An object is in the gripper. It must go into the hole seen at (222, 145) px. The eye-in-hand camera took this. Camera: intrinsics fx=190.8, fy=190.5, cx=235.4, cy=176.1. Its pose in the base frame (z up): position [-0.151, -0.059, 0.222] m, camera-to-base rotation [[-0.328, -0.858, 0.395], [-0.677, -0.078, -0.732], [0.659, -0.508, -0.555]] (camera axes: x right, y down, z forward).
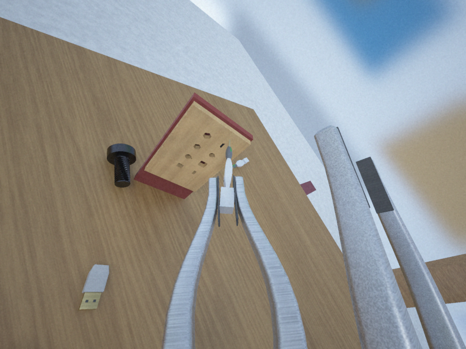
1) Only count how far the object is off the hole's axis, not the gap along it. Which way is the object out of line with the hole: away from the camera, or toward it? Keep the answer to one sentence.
It is out of line toward the camera.
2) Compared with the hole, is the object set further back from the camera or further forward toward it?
Further forward
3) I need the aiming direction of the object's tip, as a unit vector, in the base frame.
[0.92, -0.40, 0.07]
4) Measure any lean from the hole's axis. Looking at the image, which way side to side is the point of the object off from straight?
Right
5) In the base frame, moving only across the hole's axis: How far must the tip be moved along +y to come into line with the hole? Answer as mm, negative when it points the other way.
+0.1
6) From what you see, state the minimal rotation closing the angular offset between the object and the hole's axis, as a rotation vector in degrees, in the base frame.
[1, 3, 0]
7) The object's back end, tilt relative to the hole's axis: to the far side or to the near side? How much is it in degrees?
3 degrees to the far side
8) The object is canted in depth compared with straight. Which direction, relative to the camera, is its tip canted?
Toward the camera
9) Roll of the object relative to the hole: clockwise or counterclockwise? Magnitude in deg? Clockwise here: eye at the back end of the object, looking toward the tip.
Hard to tell from this view: probably between 6 degrees counterclockwise and 57 degrees counterclockwise. I'd look again from closer, or from another side.
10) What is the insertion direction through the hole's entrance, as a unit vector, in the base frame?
[0.92, -0.39, 0.00]
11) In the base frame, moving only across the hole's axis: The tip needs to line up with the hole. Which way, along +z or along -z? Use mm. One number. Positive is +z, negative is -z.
-11.6
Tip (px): (229, 141)
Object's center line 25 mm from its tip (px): (228, 160)
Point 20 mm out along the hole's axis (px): (221, 159)
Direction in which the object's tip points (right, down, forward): [0.01, -0.79, 0.62]
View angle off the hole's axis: 40 degrees
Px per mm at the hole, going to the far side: 0.8
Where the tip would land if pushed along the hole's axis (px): (229, 138)
